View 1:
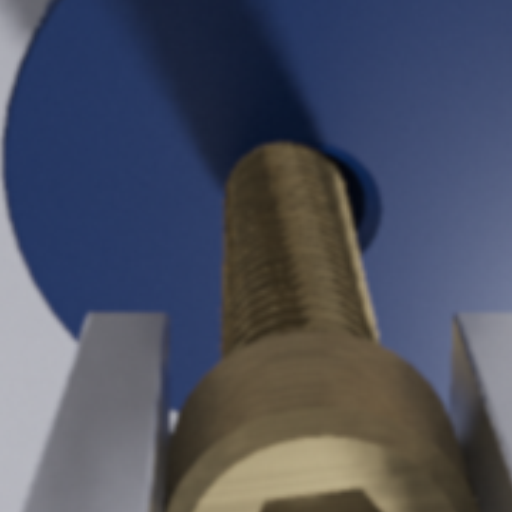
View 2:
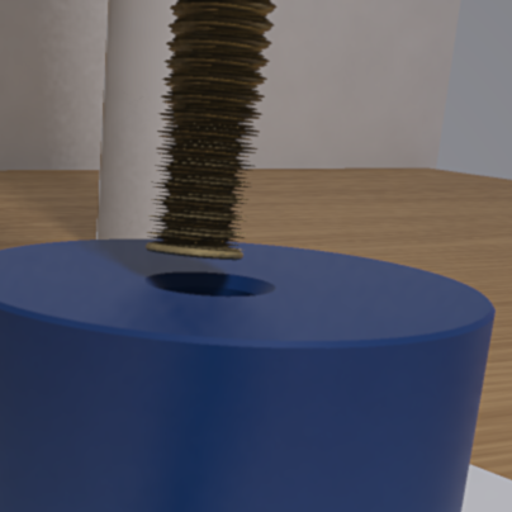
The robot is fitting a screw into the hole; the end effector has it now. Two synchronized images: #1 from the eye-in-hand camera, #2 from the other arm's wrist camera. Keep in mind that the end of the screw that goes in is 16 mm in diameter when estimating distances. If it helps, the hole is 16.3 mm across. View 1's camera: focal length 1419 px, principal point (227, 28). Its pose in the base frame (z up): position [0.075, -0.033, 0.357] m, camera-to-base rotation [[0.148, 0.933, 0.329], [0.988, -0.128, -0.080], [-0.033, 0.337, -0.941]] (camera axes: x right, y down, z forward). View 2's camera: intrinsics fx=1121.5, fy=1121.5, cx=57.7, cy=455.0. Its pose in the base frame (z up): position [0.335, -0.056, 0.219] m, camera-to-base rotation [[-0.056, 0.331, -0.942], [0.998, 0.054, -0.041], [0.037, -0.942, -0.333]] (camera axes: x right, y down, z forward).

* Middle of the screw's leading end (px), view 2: (193, 254)
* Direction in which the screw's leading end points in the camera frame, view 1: [0.00, -0.23, 0.97]
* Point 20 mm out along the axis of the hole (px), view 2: (220, 150)
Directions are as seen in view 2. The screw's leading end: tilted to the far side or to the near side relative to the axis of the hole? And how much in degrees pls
6° to the near side
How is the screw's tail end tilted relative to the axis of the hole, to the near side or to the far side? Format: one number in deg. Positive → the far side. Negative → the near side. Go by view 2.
6
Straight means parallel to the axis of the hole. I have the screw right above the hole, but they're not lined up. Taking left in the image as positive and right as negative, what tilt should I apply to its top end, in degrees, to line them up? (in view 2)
2°
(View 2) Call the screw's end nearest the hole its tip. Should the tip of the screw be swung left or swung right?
It should be swung right.
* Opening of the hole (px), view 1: (305, 210)
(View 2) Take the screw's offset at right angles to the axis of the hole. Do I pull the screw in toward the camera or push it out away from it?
Pull it in toward the camera, 3.9 mm.
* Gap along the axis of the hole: 3.6 mm
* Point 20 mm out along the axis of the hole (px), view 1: (309, 286)
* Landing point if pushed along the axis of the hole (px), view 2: (191, 278)
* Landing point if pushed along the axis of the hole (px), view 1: (283, 185)
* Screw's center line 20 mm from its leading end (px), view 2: (209, 122)
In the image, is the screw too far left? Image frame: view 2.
Yes
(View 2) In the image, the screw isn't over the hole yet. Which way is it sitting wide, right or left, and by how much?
Left, 2.8 mm
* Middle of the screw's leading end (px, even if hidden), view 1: (283, 197)
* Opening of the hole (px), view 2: (209, 283)
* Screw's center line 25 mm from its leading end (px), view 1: (291, 274)
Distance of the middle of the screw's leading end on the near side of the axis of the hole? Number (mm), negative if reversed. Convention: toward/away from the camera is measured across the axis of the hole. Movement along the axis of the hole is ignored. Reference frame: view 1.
3.8
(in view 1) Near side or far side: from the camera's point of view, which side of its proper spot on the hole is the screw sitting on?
Near side
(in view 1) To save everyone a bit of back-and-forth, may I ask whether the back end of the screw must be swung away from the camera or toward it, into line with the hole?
Away
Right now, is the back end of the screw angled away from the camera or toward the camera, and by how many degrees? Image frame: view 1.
Toward the camera, 6 degrees
